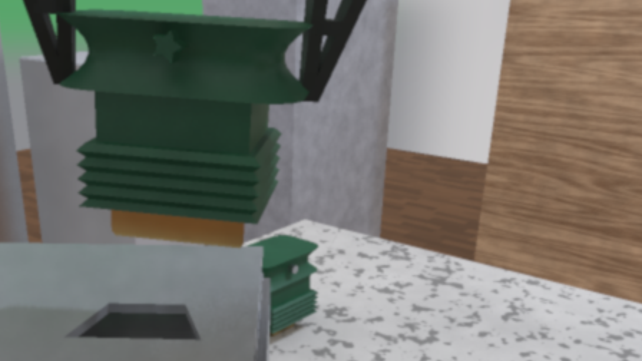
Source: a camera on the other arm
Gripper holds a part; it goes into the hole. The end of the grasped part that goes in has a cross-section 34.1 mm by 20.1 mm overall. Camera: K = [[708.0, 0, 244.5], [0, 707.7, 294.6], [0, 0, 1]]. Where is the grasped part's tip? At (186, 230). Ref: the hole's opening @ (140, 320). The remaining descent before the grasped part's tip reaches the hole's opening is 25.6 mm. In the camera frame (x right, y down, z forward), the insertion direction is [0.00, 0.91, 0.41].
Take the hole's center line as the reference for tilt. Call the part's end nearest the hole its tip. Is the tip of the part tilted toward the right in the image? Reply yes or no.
no
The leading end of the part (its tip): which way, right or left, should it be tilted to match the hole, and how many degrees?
Right, 3°
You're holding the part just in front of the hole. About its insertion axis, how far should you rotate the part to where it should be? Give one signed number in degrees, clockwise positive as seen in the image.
-7°
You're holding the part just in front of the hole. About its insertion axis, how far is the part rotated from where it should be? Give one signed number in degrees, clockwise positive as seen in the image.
+7°
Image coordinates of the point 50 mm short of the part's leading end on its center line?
(189, 29)
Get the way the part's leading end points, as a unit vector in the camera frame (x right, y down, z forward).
[-0.05, 0.91, 0.41]
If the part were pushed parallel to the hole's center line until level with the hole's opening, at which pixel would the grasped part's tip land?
(189, 317)
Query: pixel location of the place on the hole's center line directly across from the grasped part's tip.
(133, 232)
